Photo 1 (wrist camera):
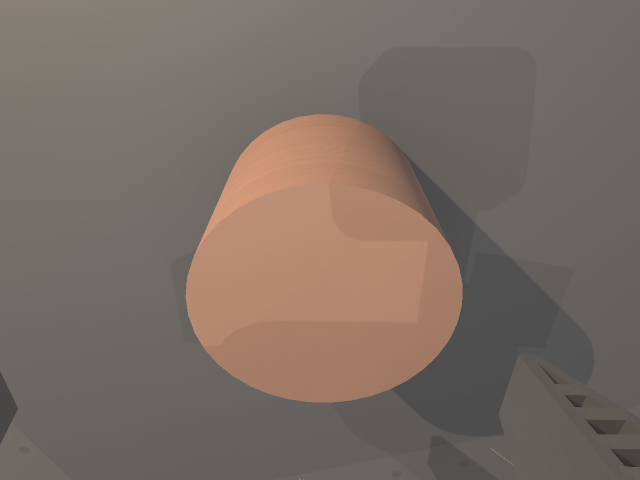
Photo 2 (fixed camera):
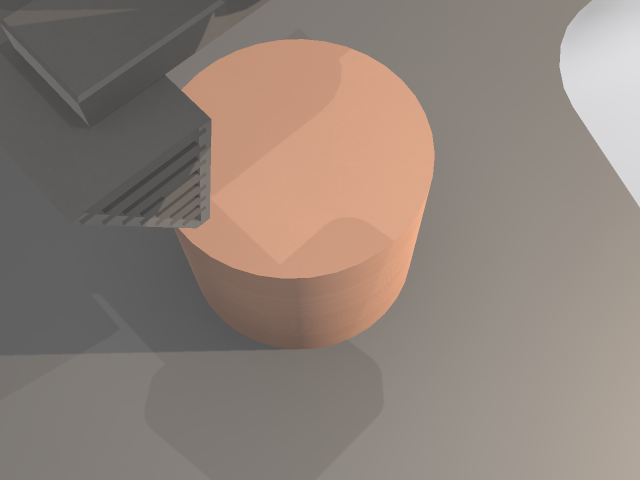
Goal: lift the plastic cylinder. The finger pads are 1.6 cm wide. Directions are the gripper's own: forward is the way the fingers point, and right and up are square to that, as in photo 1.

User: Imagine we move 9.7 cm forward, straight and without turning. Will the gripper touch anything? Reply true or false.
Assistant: true
